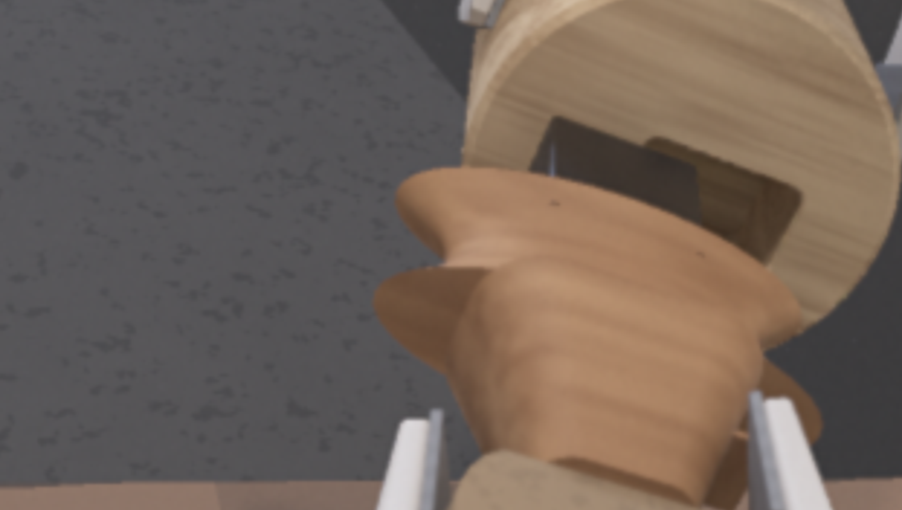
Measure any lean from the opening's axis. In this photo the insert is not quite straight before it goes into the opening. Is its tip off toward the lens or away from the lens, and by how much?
Toward the lens, 3°
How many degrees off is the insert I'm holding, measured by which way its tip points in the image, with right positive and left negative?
2°
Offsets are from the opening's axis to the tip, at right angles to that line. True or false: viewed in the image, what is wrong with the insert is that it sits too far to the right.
False
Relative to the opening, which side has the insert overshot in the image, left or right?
Left
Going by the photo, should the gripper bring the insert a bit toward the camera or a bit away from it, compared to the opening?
A bit away from the camera, 7 mm.
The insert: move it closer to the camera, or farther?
Farther
